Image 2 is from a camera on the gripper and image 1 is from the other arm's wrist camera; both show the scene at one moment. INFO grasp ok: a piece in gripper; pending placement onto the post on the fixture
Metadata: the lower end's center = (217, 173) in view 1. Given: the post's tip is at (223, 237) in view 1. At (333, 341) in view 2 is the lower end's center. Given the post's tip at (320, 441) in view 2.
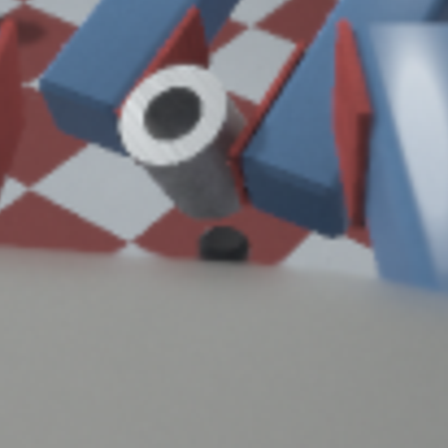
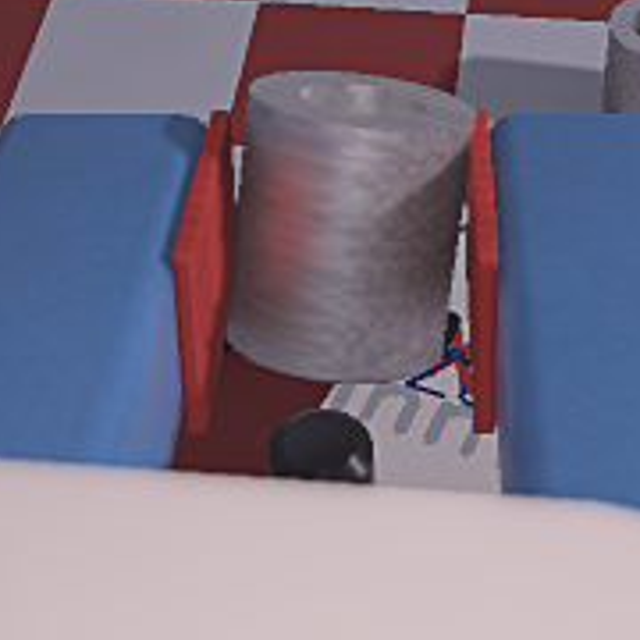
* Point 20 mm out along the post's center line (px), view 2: (305, 250)
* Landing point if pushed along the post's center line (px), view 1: (215, 234)
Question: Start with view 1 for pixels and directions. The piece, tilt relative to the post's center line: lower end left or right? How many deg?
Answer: 20 degrees right
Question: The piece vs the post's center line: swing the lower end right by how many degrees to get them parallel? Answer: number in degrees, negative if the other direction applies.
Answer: -20
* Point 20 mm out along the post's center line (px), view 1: (227, 126)
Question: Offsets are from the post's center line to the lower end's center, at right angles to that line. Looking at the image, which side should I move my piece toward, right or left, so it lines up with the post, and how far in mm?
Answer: Right, 1.2 mm
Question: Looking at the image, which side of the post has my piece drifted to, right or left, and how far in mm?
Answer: Left, 1.2 mm
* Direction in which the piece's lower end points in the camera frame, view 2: [-0.13, 0.95, 0.29]
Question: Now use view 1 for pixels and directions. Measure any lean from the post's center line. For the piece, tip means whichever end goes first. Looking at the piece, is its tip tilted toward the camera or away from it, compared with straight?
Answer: away
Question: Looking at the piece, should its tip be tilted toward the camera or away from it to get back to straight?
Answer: toward
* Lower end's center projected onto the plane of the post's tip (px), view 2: (339, 442)
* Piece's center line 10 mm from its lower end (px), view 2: (351, 198)
